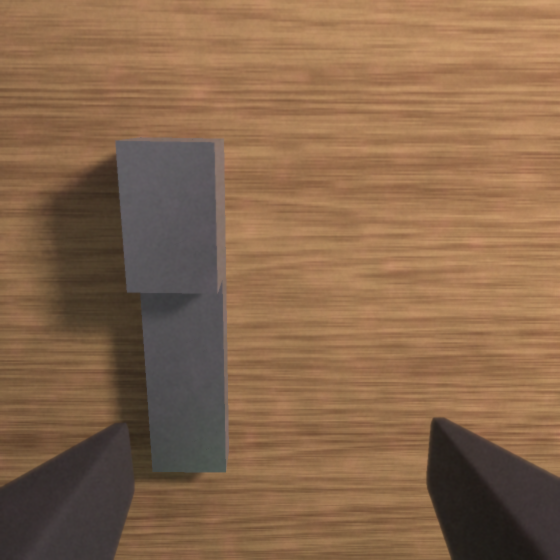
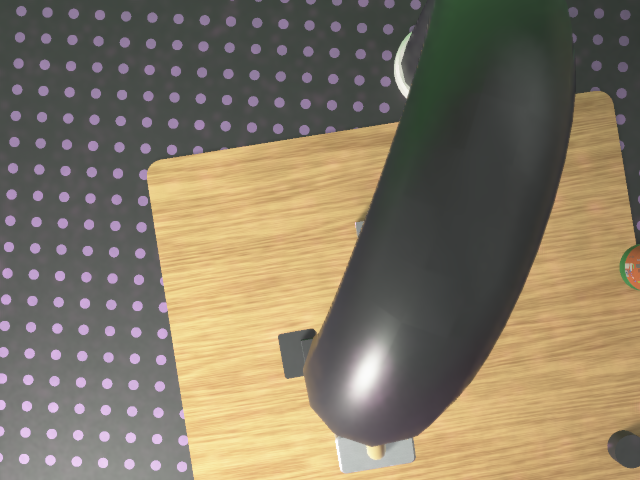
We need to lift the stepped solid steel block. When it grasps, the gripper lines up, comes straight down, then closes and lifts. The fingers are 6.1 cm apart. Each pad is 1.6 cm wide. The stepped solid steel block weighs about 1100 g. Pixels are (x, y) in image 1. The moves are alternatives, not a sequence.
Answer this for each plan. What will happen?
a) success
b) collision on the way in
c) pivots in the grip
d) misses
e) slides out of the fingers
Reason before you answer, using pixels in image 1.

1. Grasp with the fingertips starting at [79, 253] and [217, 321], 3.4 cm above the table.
Way in: clear.
The fingers overlap it by 0.3 cm from their tips.
They meet a corner or a slope.
That's too steep for friction to hold.
Answer: e

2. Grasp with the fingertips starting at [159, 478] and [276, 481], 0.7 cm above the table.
Way in: clear.
Between the pads: nothing. They close 0.4 cm to the side of it.
Answer: d
